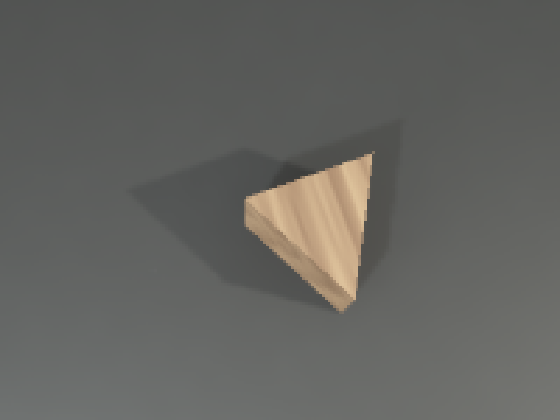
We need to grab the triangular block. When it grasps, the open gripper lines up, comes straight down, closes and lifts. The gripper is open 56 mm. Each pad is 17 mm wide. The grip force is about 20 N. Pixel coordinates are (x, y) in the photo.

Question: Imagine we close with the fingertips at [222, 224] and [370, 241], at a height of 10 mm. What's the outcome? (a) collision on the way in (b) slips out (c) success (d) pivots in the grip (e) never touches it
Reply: c
